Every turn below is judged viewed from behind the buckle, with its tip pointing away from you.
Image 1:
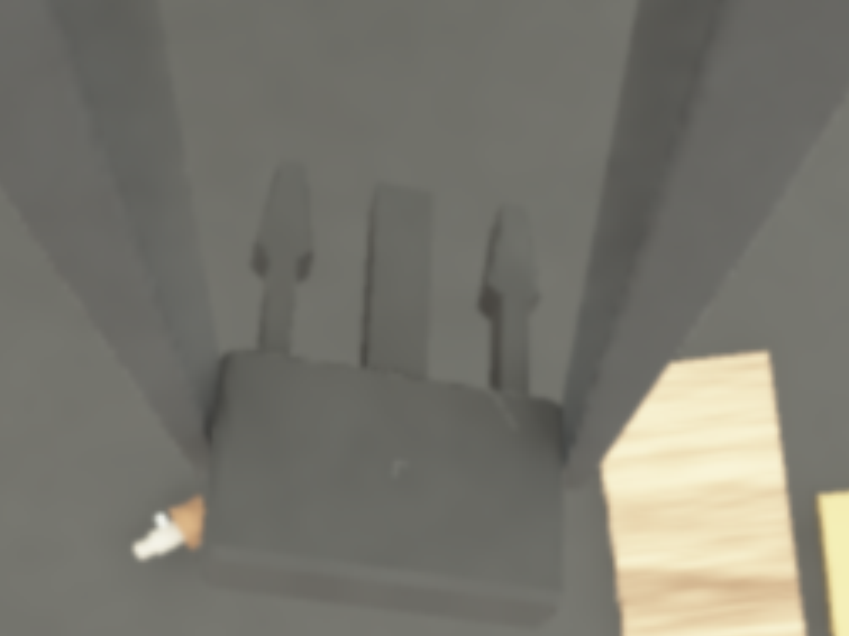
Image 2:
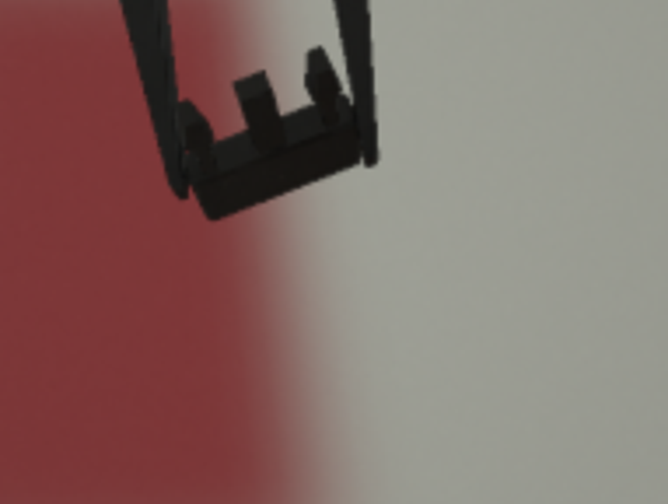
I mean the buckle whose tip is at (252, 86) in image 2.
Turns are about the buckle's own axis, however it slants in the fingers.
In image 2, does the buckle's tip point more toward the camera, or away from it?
Toward

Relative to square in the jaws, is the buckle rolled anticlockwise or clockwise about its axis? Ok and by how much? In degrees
Clockwise, 12°

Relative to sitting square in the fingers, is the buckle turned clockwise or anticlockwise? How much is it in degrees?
Clockwise, 12°
